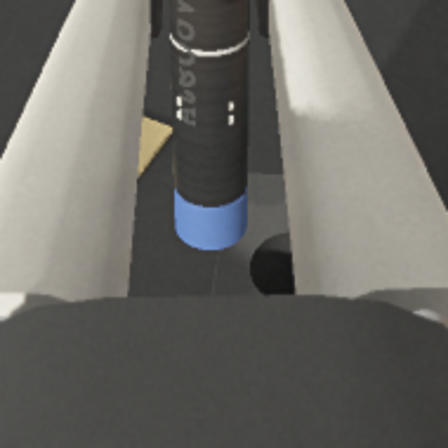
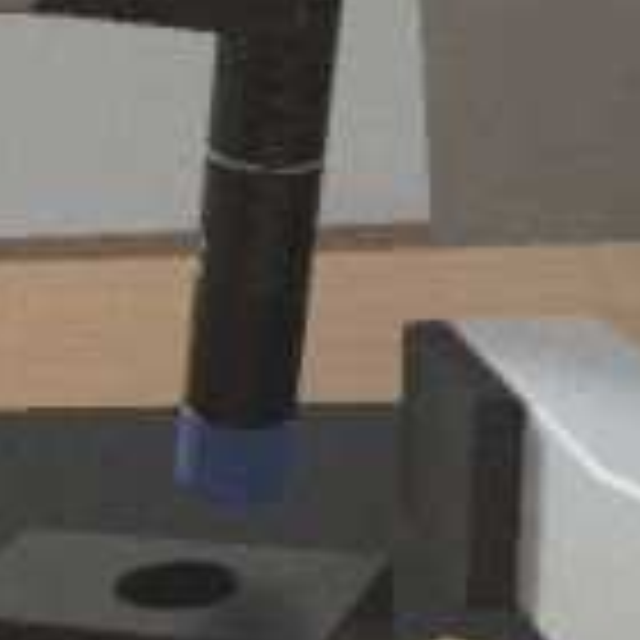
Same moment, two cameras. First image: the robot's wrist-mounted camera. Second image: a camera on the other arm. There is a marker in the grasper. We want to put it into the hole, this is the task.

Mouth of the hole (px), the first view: [289, 266]
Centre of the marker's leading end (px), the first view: [211, 226]
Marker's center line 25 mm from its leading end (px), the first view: [210, 142]
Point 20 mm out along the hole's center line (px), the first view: [283, 213]
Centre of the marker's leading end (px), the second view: [231, 482]
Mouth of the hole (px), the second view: [177, 584]
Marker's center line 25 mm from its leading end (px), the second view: [246, 335]
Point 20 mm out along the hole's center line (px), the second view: [166, 458]
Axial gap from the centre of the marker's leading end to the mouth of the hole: 9.9 mm
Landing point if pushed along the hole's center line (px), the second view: [236, 542]
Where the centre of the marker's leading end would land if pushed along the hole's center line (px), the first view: [215, 251]

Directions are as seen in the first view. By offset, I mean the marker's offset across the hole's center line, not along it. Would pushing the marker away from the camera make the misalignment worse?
Yes

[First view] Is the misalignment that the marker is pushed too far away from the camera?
Yes

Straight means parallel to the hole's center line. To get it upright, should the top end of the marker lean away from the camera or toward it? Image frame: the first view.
toward

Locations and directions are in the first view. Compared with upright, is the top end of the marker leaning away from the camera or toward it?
away

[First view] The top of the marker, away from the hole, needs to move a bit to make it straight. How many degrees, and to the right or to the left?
7° to the left

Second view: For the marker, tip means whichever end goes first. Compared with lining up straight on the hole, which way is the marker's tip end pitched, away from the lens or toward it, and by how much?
Away from the lens, 8°

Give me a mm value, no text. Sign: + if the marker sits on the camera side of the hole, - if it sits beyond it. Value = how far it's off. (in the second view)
-16.0

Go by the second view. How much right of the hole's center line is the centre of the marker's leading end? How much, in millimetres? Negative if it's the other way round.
9.6

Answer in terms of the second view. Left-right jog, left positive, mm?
9.6 mm
